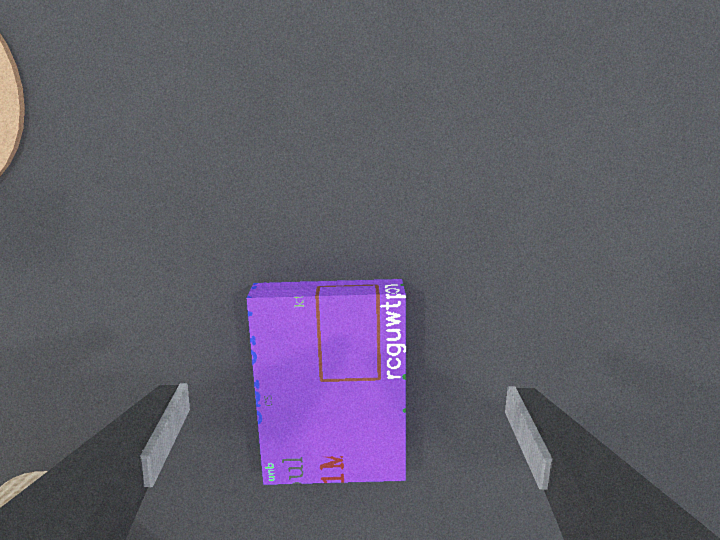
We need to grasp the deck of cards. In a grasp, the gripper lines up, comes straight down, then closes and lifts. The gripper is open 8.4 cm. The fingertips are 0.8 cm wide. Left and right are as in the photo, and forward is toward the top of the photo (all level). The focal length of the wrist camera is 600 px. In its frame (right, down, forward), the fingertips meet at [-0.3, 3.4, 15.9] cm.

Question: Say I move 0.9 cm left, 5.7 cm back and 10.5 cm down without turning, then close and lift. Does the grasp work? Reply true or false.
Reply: true

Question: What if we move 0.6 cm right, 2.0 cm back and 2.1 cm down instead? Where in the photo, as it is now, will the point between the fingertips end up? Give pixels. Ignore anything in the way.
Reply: [369, 418]

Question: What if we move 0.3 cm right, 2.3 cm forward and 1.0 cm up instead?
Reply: [360, 335]

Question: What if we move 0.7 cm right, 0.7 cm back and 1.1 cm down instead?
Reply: [372, 398]

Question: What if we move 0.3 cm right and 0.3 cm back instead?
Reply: [361, 407]

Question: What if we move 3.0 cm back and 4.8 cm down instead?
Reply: [349, 401]

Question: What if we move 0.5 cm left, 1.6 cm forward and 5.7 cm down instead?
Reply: [334, 271]

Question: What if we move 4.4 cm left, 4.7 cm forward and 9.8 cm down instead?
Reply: [237, 164]

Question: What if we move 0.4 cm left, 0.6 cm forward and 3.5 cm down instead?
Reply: [337, 324]
